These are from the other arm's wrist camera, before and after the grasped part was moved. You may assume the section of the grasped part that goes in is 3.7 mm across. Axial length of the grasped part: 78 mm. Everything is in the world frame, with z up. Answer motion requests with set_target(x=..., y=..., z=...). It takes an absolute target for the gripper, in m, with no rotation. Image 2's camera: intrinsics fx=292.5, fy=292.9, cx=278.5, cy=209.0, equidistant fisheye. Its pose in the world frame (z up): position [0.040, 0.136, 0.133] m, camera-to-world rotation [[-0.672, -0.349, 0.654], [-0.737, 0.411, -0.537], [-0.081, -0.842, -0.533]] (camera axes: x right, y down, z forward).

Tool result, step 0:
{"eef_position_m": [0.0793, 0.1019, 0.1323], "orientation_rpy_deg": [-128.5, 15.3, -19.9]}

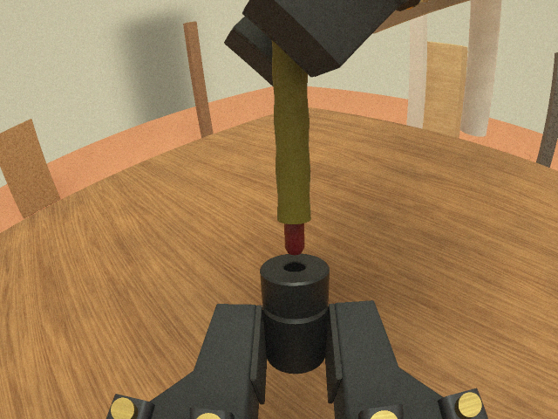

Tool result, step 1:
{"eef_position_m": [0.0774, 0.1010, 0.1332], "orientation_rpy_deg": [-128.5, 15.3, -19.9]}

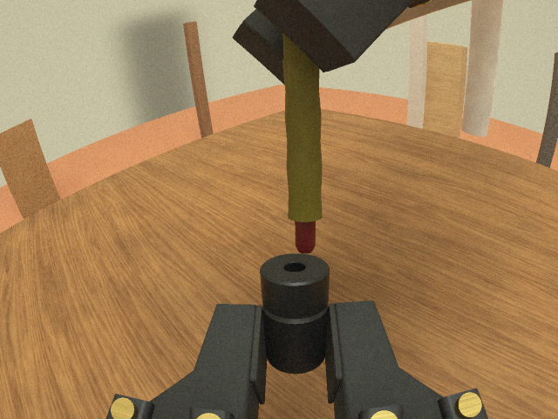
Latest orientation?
[-128.5, 15.3, -19.9]
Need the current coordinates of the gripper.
[0.0774, 0.1010, 0.1332]
